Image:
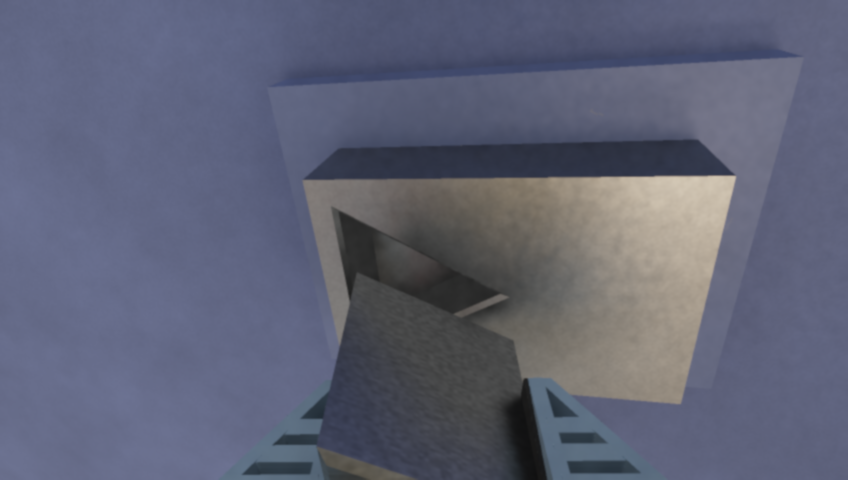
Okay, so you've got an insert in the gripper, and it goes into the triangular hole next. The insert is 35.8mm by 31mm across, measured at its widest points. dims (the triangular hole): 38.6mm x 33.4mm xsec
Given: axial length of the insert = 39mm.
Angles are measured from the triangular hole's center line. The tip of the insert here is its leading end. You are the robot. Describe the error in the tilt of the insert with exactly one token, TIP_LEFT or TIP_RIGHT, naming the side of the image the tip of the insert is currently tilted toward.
TIP_LEFT
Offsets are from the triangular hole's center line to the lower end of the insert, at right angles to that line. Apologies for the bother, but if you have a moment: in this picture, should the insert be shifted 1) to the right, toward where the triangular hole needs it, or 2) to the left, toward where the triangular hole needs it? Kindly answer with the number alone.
2
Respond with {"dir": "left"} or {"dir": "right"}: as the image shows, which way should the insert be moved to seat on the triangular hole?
{"dir": "left"}
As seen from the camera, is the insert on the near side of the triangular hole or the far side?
far
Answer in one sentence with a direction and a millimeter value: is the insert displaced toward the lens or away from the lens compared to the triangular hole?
It is displaced 3.8 mm away from the lens.
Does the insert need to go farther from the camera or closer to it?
Closer to the camera, by 3.8 mm.
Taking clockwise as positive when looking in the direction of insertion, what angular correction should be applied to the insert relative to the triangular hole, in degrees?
-4°
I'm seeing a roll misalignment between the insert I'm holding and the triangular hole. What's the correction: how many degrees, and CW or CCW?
4° CCW
